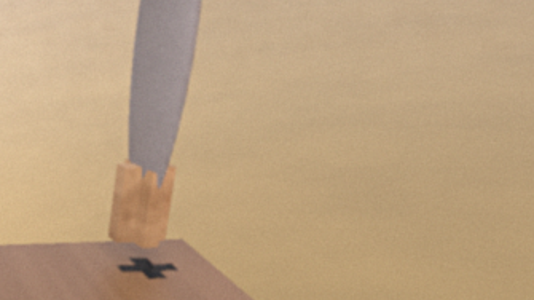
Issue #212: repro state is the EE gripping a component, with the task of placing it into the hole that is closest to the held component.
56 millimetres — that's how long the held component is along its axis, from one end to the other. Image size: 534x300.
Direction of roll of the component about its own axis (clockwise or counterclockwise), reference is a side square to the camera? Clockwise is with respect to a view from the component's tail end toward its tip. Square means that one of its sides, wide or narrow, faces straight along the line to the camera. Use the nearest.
Counterclockwise
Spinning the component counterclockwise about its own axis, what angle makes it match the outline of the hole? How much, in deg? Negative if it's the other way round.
-9
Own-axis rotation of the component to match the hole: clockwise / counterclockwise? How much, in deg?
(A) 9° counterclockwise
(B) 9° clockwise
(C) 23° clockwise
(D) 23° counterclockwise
B
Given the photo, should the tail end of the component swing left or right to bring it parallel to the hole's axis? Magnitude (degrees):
Left, 2°
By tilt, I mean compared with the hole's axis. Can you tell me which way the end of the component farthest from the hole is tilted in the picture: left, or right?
Right
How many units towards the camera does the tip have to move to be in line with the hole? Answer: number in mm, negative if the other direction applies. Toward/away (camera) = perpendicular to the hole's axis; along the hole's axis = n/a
3.2
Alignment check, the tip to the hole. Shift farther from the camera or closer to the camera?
Closer
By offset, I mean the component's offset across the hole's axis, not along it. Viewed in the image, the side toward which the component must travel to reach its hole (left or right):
Right
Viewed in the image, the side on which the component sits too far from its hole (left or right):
Left
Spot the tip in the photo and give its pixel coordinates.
(136, 239)
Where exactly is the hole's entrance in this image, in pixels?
(147, 267)
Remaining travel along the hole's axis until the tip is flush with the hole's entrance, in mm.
2.1 mm
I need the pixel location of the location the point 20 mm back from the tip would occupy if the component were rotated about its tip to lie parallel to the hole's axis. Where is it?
(154, 53)
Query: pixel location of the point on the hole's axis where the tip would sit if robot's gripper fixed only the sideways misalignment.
(149, 249)
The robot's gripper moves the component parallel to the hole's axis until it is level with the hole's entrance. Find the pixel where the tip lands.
(134, 256)
